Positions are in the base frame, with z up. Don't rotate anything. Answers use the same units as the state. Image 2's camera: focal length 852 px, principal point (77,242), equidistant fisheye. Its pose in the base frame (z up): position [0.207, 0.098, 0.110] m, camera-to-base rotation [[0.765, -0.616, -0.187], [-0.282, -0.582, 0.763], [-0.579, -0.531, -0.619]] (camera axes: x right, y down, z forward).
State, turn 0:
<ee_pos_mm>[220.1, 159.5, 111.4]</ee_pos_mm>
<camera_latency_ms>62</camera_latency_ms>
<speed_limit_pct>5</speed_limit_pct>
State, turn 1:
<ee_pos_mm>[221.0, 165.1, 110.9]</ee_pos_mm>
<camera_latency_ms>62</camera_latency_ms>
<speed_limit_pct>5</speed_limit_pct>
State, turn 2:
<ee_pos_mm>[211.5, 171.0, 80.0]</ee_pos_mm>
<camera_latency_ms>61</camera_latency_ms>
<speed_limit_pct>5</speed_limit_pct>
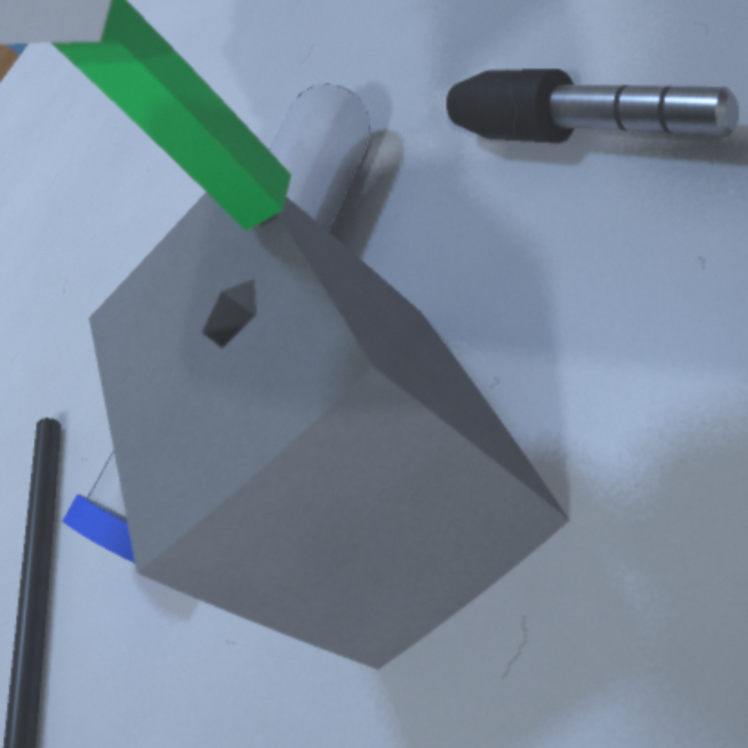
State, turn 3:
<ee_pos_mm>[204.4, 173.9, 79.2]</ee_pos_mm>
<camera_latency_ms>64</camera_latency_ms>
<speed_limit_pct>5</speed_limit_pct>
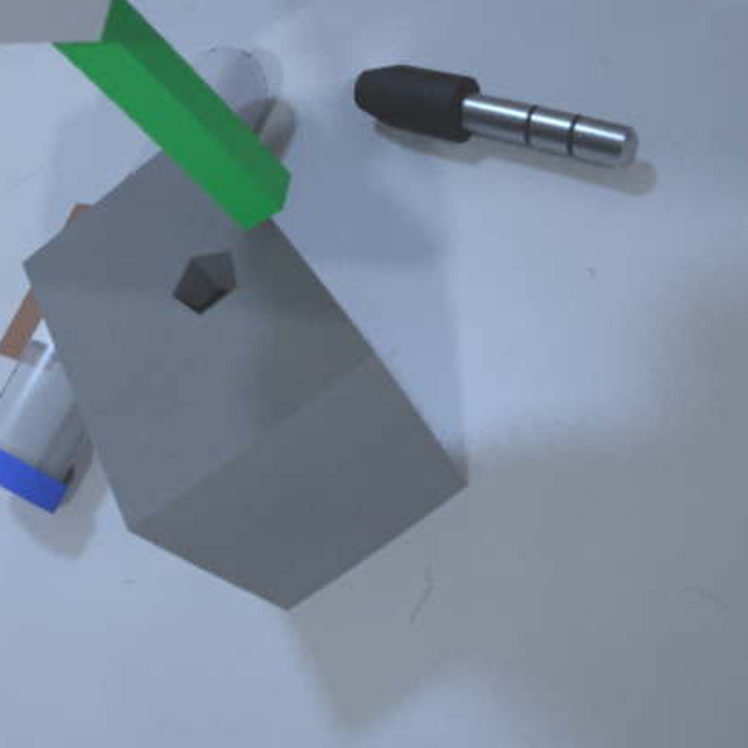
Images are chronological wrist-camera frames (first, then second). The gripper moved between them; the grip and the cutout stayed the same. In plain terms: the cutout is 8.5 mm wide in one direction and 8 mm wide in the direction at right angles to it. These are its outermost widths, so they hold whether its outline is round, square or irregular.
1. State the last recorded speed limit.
5%

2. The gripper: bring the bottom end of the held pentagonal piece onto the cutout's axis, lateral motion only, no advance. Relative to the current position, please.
[-10.6, -2.2, 0.0]

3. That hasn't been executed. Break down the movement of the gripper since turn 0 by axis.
[-15.7, 14.4, -32.2]

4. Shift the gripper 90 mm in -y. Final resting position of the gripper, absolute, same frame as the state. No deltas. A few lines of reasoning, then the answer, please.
Now at [204.4, 173.9, 79.2]
Move by [0.0, -90.0, 0.0]
x: 204.4 + 0.0 = 204.4
y: 173.9 - 90.0 = 83.9
z: 79.2 + 0.0 = 79.2
Answer: [204.4, 83.9, 79.2]
